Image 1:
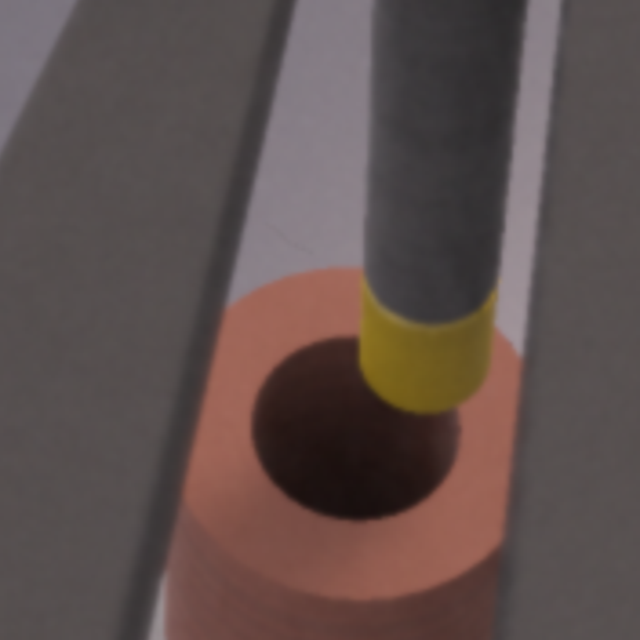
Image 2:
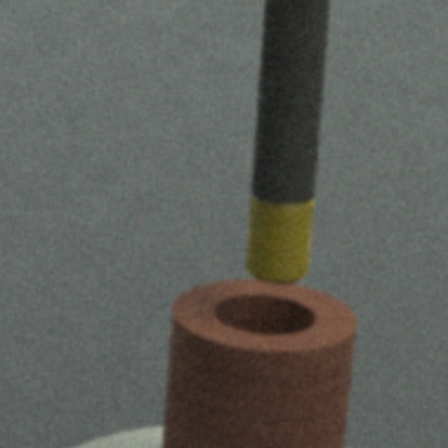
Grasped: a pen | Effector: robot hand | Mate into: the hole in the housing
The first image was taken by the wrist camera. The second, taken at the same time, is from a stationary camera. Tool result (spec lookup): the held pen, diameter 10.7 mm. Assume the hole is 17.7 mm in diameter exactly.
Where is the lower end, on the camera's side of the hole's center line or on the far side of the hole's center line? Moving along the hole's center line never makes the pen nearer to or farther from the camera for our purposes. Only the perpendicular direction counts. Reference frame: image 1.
far side
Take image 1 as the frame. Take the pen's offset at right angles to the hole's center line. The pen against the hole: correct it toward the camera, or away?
toward the camera
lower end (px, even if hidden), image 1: [425, 361]
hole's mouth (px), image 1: [356, 426]
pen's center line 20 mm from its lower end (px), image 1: [434, 226]
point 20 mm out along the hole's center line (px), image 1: [370, 298]
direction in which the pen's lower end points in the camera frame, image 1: [-0.02, 0.63, 0.78]
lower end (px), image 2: [276, 275]
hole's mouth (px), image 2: [264, 314]
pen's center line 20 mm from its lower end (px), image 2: [285, 162]
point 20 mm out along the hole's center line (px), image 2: [274, 205]
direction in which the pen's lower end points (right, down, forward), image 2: [-0.03, 0.93, 0.36]
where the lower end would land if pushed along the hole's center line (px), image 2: [271, 326]
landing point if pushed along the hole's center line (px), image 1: [416, 419]
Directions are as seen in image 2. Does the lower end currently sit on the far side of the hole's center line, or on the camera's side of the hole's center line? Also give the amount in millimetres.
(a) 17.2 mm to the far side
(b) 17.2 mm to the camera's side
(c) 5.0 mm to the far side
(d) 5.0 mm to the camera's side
d
